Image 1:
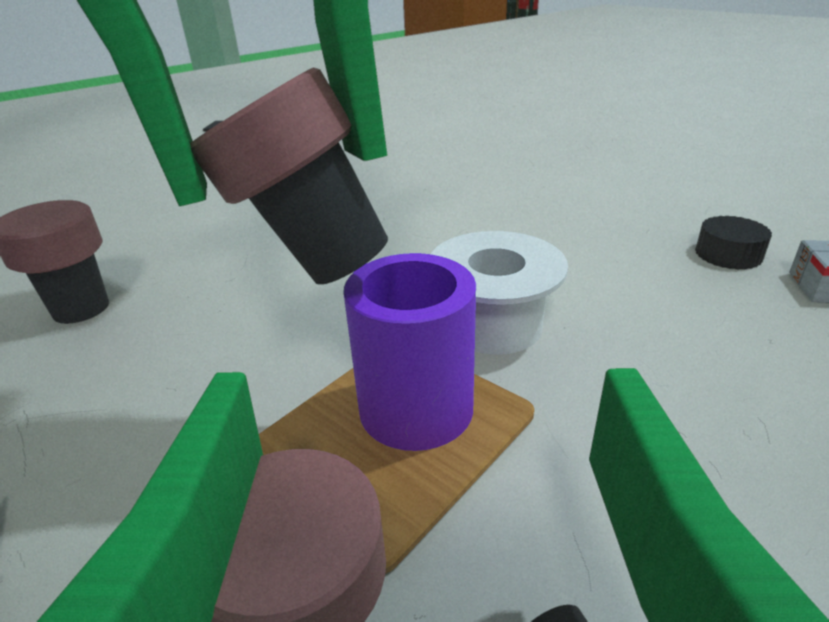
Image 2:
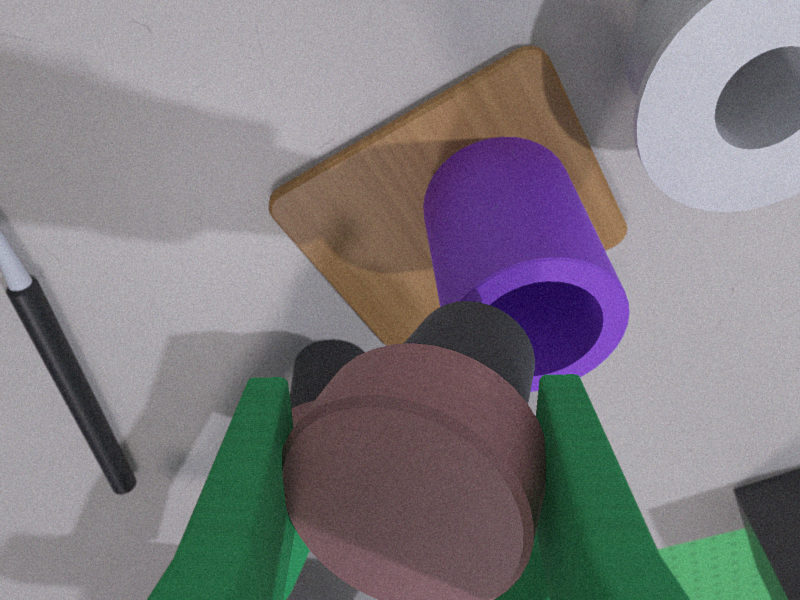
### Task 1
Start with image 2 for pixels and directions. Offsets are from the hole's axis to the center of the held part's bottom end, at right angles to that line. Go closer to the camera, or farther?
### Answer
Farther.
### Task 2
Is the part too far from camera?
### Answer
No
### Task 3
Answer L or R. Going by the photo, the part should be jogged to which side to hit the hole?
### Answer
R
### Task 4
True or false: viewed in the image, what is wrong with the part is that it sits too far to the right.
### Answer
False
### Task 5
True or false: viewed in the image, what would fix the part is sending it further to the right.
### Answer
True
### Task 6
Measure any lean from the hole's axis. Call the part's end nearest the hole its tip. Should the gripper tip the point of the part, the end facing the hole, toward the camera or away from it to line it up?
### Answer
Toward the camera
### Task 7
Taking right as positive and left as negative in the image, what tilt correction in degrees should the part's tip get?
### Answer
-18°
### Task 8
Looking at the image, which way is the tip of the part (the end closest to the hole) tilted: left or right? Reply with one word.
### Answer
right
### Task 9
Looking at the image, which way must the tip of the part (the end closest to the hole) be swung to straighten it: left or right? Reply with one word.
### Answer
left
